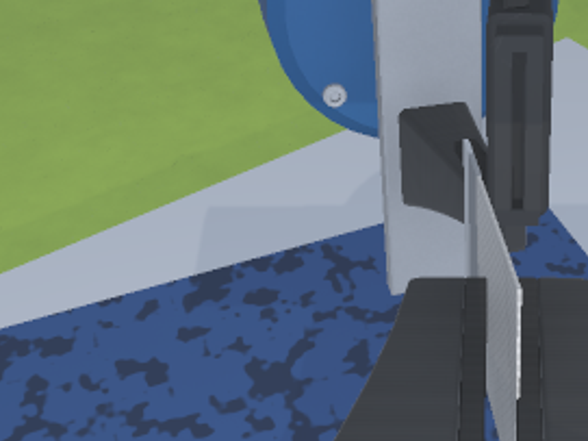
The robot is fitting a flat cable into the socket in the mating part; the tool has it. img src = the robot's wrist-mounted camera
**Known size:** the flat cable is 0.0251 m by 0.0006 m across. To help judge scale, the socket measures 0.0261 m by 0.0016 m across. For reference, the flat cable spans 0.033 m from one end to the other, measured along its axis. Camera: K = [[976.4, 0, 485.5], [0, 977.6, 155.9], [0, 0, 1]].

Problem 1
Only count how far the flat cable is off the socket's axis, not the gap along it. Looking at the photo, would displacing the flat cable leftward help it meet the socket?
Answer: No
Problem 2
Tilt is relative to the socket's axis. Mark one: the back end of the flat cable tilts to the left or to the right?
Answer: right
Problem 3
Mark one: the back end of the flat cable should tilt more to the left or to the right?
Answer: left
